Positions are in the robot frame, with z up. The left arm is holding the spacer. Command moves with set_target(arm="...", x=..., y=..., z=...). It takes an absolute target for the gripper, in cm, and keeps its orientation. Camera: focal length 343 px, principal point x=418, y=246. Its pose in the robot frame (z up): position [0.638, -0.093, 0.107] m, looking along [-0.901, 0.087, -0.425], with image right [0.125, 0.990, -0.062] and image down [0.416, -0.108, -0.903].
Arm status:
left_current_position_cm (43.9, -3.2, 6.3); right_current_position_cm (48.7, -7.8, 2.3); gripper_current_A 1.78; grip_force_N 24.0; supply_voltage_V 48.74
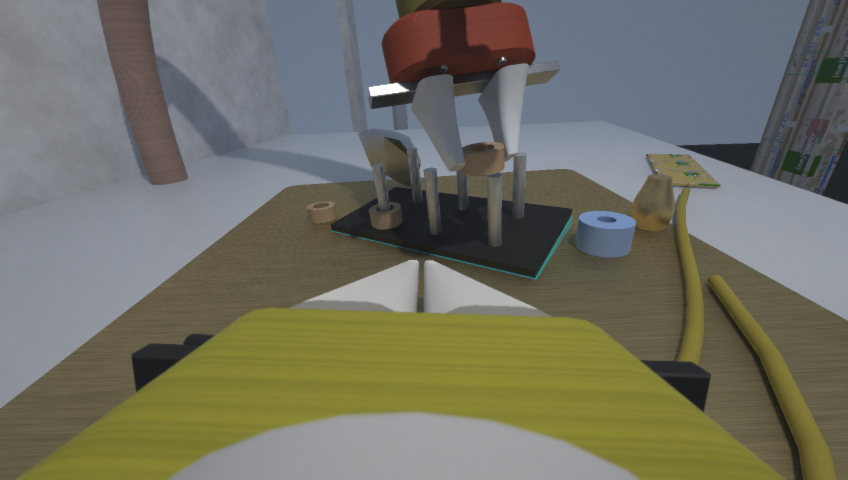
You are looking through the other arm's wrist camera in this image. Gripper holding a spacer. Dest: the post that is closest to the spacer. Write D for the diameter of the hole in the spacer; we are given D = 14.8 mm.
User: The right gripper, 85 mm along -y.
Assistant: set_target(arm="right", x=48.7, y=-16.3, z=2.3)
